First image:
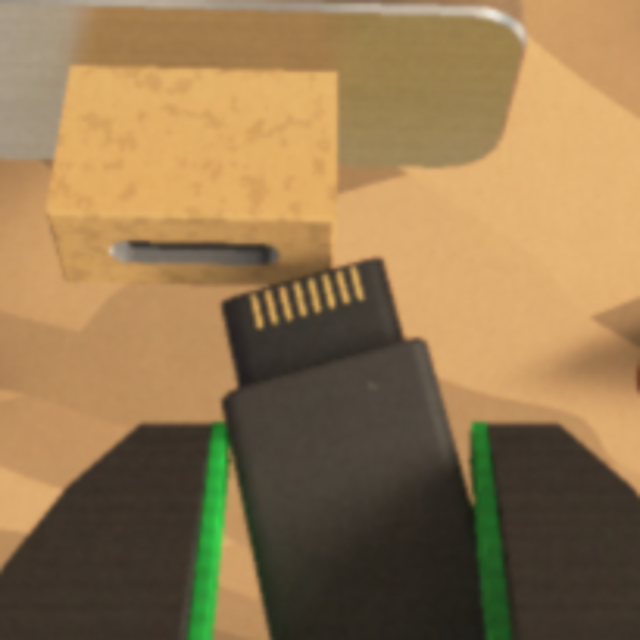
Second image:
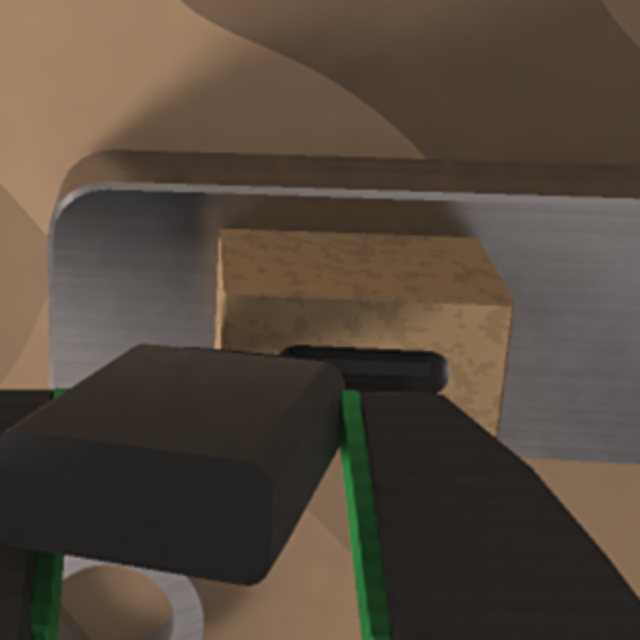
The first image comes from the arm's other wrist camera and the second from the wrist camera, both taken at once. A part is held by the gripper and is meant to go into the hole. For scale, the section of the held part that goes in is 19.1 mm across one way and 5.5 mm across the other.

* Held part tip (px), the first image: (302, 280)
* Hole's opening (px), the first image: (195, 253)
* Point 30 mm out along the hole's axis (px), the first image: (170, 543)
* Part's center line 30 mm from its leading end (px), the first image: (373, 574)
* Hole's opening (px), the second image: (361, 370)
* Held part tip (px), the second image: (252, 376)
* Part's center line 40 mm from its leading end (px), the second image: (142, 488)
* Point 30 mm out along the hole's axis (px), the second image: (405, 533)
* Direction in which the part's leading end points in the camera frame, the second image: [0.37, -0.05, 0.93]
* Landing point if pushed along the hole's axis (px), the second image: (251, 363)
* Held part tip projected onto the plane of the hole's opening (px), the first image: (302, 256)

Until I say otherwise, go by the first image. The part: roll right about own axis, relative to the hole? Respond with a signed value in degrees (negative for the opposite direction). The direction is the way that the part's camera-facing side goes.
-3

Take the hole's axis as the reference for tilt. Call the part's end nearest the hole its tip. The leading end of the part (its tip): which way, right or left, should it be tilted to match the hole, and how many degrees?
Right, 16°

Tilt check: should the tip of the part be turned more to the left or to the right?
right

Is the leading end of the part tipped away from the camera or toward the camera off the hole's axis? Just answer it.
Toward

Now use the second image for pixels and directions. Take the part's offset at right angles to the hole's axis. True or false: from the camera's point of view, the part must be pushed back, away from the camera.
True

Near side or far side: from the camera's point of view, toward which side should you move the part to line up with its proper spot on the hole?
Far side
